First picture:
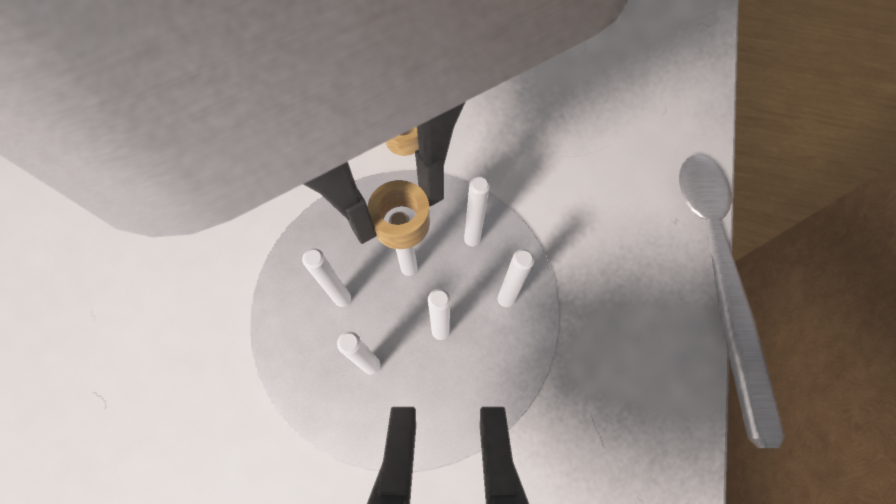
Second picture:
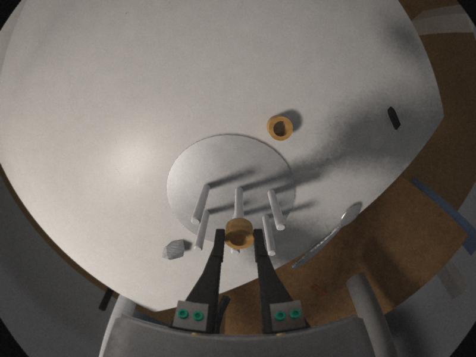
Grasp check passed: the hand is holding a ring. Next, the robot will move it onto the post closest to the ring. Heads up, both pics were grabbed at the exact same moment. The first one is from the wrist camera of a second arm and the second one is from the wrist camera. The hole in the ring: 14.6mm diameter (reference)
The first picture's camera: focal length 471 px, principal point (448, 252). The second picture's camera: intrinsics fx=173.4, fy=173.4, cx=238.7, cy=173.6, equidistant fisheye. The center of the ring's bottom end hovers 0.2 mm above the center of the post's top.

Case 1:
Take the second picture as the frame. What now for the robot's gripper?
It's lined up and straight, so guide it straight on.
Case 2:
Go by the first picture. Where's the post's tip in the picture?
(398, 219)
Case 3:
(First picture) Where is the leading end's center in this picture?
(401, 223)
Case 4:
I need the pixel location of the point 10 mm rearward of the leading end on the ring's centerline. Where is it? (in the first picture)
(399, 211)
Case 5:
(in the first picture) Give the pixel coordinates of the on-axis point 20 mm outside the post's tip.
(393, 195)
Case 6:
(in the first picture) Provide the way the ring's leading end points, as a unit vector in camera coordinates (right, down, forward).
[-0.01, 0.36, 0.93]
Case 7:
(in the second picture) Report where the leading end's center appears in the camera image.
(239, 227)
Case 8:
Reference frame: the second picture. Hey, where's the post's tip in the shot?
(239, 225)
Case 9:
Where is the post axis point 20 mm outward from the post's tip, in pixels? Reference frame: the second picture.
(239, 243)
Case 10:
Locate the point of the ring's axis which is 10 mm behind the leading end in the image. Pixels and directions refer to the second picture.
(239, 236)
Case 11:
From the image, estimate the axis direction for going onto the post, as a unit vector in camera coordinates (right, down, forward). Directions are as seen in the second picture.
[0.00, -0.43, 0.90]
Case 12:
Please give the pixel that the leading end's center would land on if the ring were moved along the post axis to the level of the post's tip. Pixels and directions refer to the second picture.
(239, 227)
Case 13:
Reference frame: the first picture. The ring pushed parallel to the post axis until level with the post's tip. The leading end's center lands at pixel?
(401, 223)
